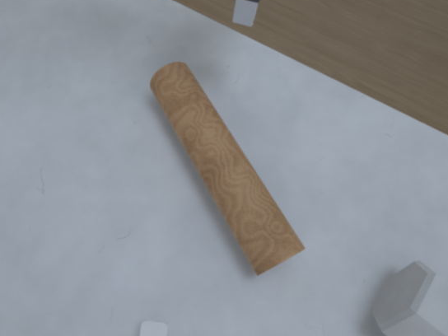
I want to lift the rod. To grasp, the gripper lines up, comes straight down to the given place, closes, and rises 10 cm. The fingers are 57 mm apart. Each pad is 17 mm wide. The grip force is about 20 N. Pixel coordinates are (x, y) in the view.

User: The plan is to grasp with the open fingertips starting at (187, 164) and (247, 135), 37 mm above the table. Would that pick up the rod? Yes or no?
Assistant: No
